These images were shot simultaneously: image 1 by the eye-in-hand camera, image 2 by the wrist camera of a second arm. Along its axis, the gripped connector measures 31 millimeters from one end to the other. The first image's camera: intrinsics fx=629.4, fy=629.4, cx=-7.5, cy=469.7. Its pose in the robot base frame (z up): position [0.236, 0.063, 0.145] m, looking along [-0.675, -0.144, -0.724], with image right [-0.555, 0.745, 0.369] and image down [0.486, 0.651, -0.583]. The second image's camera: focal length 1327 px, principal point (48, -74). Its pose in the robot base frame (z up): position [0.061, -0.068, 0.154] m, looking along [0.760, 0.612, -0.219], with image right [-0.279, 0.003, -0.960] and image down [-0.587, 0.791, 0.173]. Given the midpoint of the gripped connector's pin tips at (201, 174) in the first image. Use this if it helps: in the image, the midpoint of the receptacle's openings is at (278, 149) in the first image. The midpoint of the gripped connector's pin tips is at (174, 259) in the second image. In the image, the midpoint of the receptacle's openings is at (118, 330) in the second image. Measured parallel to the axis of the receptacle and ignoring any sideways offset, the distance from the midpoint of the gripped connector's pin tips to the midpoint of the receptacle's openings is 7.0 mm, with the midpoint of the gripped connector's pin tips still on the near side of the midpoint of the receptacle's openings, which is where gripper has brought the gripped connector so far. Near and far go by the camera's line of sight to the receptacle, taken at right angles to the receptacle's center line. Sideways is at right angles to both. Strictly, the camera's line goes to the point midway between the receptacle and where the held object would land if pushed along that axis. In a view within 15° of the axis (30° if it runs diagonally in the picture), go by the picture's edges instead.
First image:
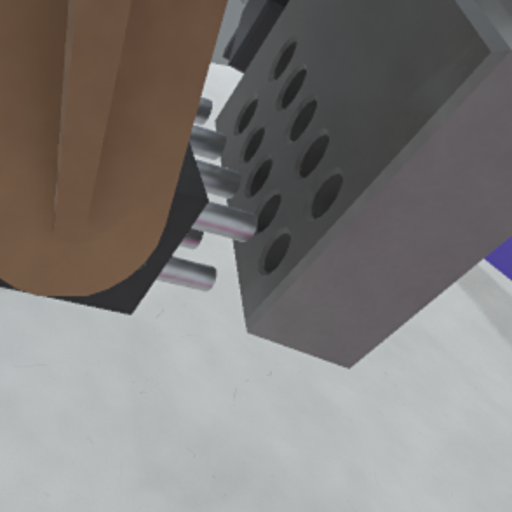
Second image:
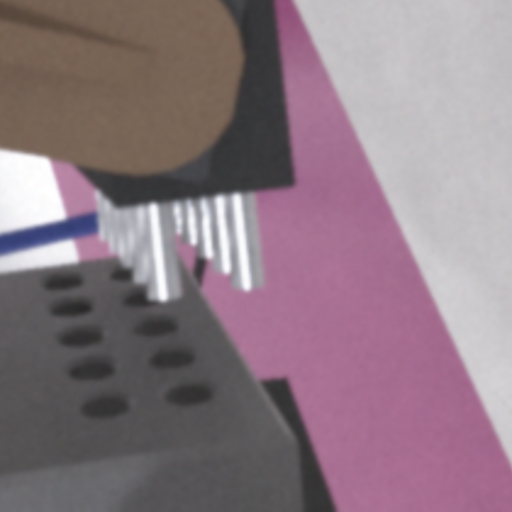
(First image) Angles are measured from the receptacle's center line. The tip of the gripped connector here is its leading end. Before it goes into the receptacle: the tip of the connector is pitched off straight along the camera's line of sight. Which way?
Away from the lens
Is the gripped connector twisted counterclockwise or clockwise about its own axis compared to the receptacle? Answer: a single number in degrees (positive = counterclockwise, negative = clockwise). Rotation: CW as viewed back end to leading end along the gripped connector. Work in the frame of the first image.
0
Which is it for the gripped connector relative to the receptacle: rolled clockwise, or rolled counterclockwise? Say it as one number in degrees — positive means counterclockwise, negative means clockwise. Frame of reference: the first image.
0
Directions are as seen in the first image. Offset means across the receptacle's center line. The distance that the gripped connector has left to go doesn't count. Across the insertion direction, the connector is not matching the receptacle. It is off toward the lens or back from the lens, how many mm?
Back from the lens, 2.8 mm.
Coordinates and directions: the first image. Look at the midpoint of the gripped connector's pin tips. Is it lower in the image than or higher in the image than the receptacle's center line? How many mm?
6.0 mm lower
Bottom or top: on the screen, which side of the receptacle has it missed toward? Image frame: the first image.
bottom
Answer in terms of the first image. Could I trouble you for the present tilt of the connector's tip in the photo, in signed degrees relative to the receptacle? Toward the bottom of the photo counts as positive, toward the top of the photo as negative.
-4°
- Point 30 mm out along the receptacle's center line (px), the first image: (63, 57)
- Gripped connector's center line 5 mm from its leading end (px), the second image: (168, 211)
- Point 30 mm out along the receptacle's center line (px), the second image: (91, 53)
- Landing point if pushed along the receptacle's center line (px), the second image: (179, 322)
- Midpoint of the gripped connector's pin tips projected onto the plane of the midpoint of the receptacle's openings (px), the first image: (245, 192)
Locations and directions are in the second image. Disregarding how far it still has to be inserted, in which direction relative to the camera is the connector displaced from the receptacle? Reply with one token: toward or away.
away
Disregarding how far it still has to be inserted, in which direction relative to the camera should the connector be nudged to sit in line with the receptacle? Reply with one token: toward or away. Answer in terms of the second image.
toward
